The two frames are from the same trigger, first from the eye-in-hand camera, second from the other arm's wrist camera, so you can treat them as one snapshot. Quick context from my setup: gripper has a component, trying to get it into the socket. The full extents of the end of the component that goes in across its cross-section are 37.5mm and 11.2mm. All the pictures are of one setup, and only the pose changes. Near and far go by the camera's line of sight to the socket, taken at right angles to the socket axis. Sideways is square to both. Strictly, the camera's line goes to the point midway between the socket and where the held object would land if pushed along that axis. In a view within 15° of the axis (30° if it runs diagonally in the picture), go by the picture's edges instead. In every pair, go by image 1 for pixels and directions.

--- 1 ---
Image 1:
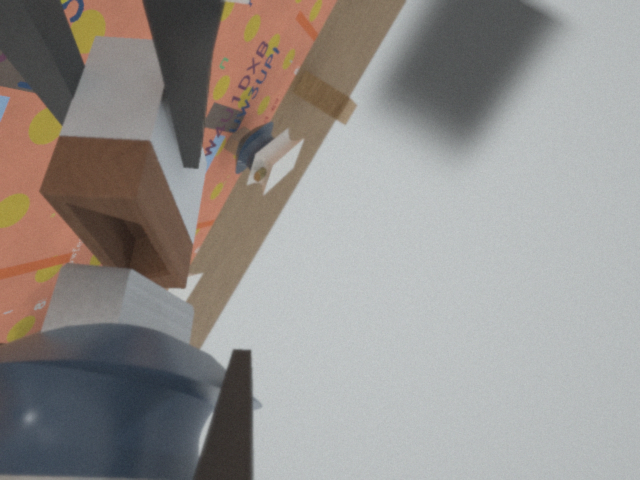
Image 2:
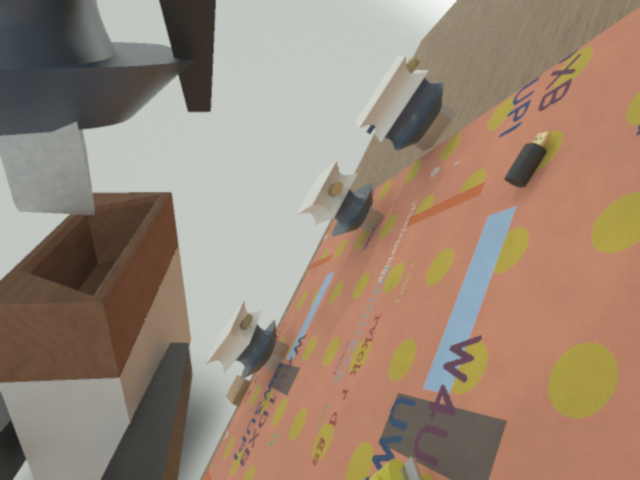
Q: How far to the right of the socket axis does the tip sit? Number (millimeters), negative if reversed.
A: 6.0
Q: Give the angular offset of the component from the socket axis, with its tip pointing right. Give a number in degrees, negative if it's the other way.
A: 0.1
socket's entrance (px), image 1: (126, 250)
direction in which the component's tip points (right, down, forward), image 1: [0.03, -0.89, 0.46]
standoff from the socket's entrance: 9.1 mm

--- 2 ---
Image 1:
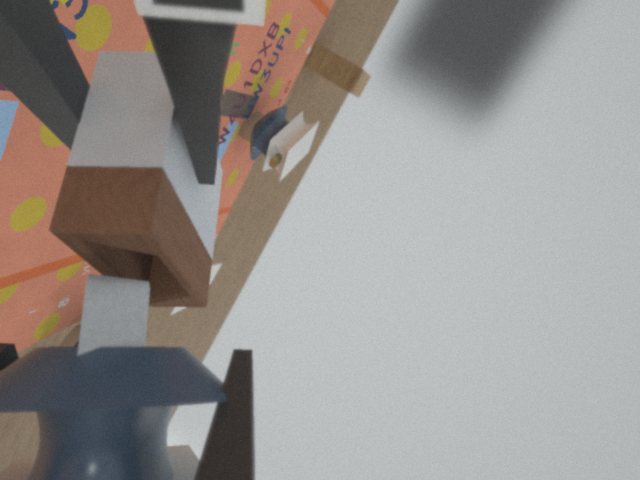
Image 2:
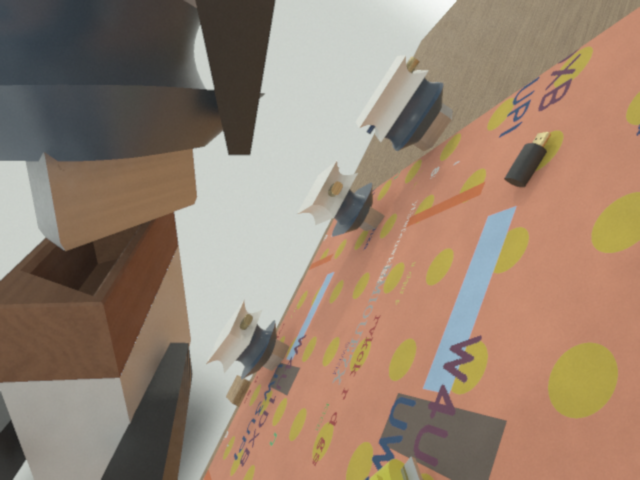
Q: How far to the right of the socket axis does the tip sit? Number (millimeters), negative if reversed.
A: -4.2
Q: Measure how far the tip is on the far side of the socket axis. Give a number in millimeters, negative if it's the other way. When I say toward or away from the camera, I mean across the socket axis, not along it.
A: 1.8
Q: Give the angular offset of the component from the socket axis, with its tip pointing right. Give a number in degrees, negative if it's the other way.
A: -5.1
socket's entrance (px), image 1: (143, 277)
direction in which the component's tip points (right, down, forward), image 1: [-0.01, -0.97, 0.25]
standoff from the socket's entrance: 2.5 mm

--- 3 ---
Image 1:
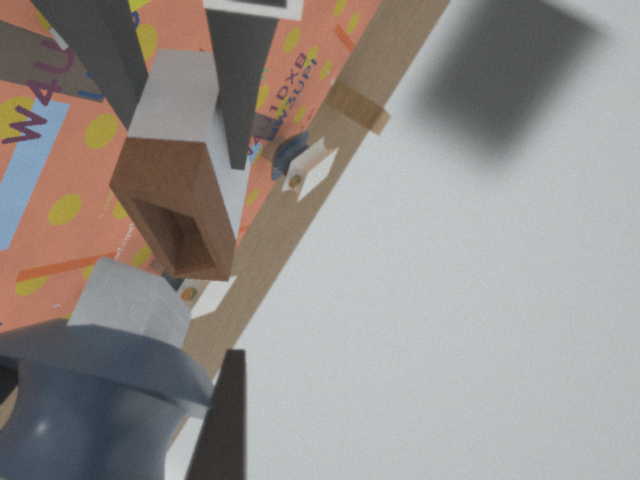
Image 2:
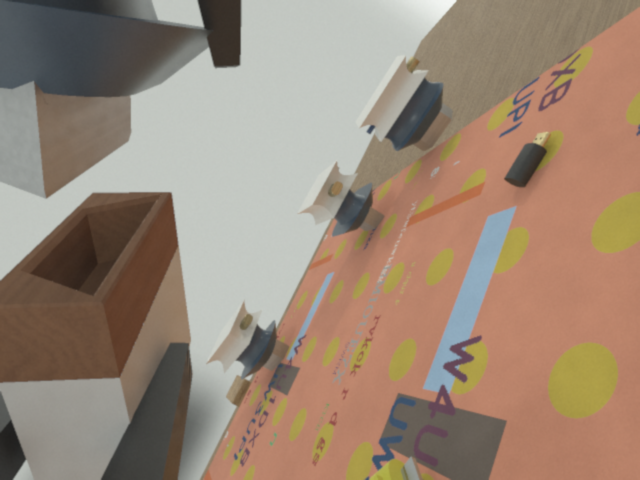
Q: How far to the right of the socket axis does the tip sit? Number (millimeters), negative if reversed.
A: -1.9
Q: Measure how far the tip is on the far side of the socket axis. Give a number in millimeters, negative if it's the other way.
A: -5.6
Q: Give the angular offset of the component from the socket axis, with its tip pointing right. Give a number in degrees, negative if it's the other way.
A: 6.1
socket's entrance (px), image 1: (178, 242)
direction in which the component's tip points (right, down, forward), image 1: [0.21, -0.87, 0.44]
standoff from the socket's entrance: 16.1 mm
